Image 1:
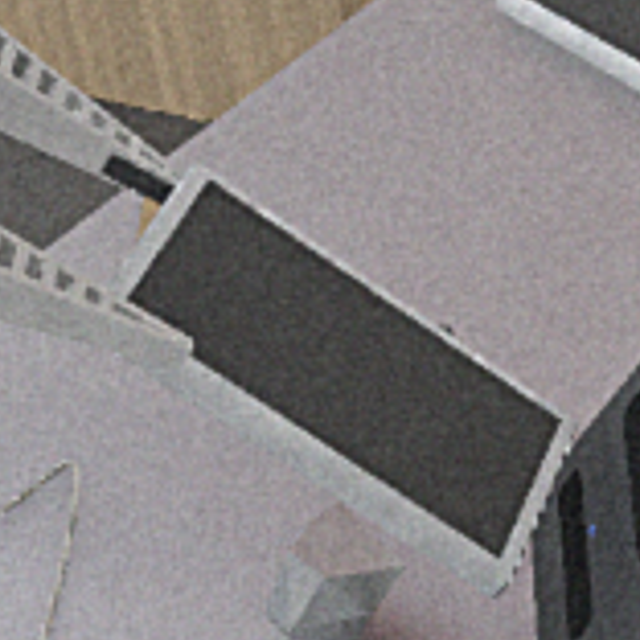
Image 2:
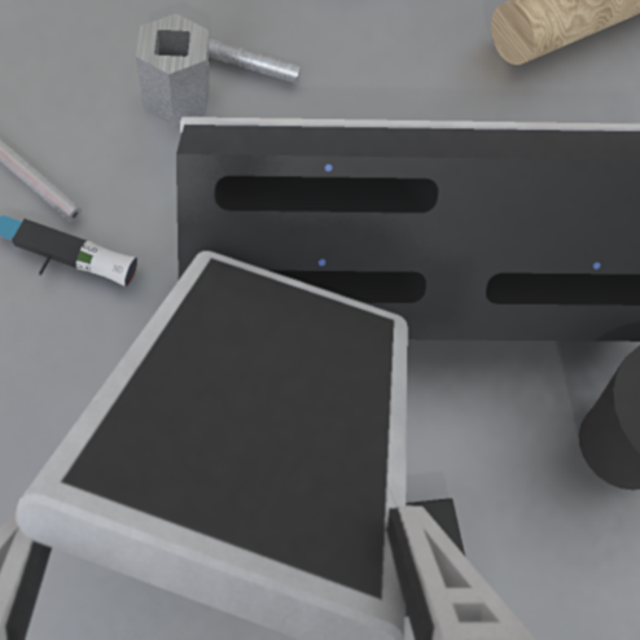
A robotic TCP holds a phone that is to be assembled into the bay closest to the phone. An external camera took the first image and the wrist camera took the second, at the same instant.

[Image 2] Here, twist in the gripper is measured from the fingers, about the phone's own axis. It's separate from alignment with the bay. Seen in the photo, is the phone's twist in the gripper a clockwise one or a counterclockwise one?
It's a clockwise twist.
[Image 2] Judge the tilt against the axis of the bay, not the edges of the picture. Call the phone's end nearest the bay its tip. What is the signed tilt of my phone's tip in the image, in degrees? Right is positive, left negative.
12°
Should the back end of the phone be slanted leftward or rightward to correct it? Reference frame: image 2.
It should be slanted rightward.
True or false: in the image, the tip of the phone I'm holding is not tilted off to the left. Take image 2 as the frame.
True
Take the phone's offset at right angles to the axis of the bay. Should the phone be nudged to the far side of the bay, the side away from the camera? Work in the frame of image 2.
Yes
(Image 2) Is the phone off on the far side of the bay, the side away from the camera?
No
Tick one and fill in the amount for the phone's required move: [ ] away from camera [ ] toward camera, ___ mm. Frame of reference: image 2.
Away from camera, 3.8 mm
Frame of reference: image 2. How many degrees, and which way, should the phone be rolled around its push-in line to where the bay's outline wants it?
14° counterclockwise.
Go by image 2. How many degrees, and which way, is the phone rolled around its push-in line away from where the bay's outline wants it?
14° clockwise.
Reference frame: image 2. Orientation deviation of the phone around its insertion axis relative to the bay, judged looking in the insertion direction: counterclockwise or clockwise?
clockwise
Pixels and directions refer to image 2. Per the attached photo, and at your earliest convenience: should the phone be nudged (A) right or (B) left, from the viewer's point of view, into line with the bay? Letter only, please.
A
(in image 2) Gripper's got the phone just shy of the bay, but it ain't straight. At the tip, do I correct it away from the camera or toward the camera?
Toward
